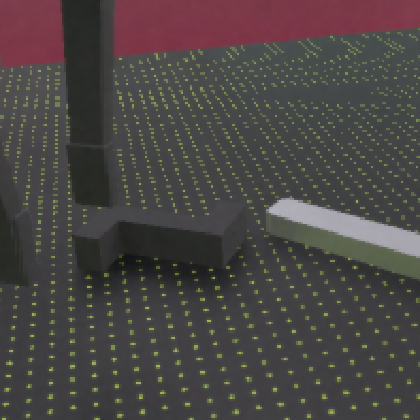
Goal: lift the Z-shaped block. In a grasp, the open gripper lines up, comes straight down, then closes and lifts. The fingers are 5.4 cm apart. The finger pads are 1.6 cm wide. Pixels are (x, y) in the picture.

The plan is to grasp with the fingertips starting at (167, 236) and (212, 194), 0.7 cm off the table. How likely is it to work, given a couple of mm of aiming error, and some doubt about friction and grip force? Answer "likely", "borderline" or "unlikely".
unlikely
